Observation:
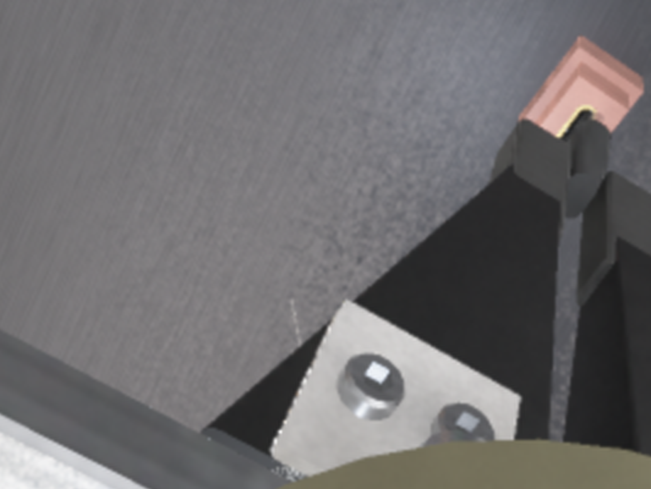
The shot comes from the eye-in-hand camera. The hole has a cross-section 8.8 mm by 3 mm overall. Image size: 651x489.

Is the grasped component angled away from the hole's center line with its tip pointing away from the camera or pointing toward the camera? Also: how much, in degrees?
away, 1°

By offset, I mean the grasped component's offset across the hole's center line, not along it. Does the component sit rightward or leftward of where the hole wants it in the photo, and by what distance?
Rightward, 2 mm

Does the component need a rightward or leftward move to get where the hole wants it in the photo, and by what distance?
Leftward, 2 mm
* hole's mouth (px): (576, 128)
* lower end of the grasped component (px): (588, 130)
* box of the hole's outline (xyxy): [558, 108, 594, 147]
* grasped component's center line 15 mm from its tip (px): (581, 166)
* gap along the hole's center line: 0 mm
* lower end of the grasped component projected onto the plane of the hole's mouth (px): (588, 130)
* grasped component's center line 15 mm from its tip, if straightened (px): (584, 168)
